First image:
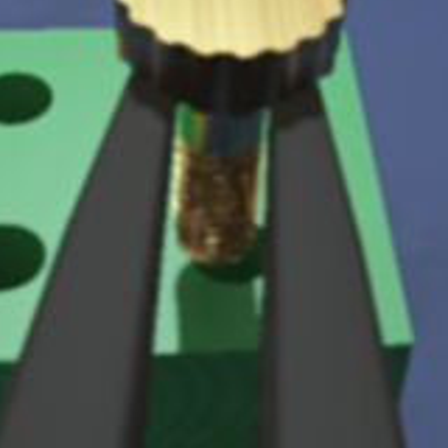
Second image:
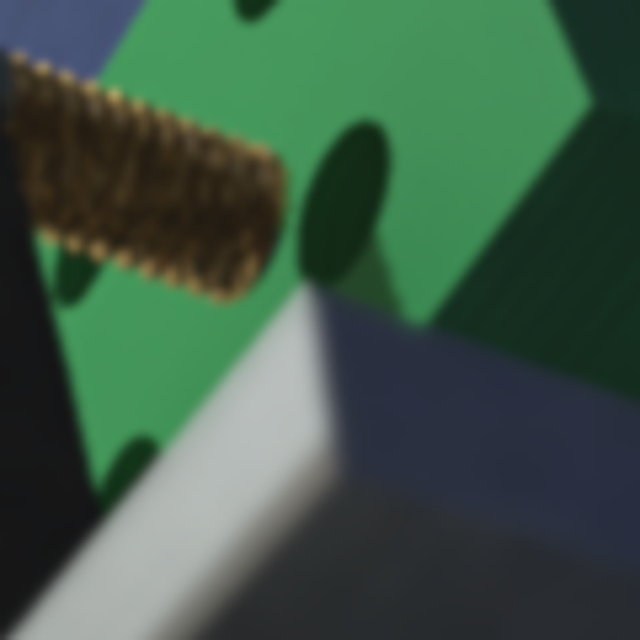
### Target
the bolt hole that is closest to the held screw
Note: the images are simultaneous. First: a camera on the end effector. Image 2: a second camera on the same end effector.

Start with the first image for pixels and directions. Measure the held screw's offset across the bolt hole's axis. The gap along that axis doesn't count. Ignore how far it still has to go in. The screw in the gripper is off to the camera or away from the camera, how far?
To the camera, 2 mm.

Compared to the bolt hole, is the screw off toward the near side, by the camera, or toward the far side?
Toward the near side, 2 mm.

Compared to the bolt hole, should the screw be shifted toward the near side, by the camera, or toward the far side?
Toward the far side, 2 mm.

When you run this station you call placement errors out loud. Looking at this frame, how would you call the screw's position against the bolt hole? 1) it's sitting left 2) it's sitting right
1
